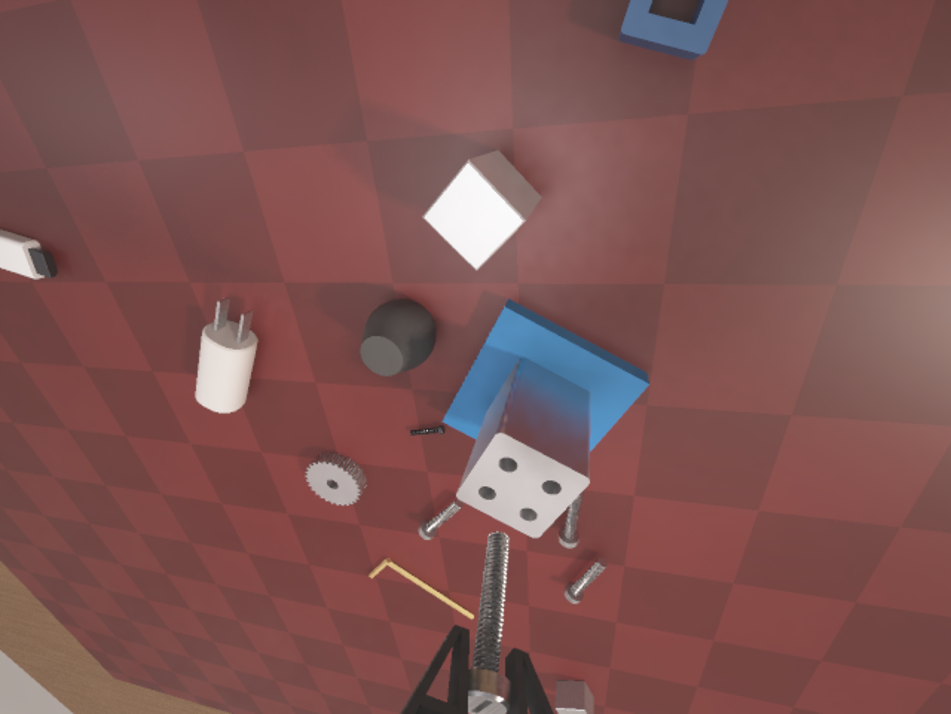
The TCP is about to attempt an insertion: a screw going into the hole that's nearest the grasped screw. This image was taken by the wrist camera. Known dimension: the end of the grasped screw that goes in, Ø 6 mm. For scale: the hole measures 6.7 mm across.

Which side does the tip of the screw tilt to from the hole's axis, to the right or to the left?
Left

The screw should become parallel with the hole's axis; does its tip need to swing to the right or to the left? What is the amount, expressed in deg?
Right, 6°

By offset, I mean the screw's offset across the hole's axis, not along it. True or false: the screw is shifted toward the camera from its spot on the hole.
True

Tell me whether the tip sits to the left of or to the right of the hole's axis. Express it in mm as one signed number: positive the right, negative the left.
+2.5

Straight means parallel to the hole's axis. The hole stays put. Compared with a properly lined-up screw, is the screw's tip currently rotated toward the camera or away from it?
The tip is rotated 2° toward the camera.

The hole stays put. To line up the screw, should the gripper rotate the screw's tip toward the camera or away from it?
Rotate the tip 2° away from the camera.
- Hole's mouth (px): (507, 464)
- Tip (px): (498, 537)
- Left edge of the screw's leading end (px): (488, 535)
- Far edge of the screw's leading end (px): (497, 543)
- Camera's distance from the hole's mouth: 14.7 cm
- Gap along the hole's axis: 29.8 mm
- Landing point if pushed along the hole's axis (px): (515, 462)
